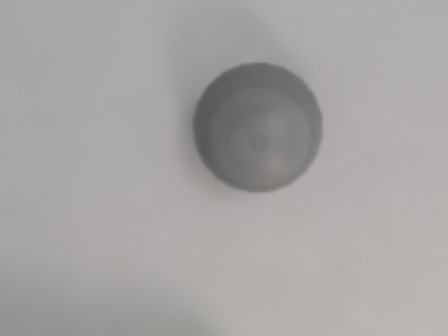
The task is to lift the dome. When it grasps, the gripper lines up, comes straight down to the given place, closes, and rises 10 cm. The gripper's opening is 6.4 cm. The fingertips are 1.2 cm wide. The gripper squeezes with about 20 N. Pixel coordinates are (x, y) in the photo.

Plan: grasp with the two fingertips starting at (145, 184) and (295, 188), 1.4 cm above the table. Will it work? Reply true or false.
false
